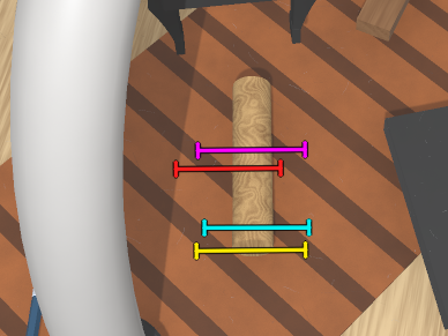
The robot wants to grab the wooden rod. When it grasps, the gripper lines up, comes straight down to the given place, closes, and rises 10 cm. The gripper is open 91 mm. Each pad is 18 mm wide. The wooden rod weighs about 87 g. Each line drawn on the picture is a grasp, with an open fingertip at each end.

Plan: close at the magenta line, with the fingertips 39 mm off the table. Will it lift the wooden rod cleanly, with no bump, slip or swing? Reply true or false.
false
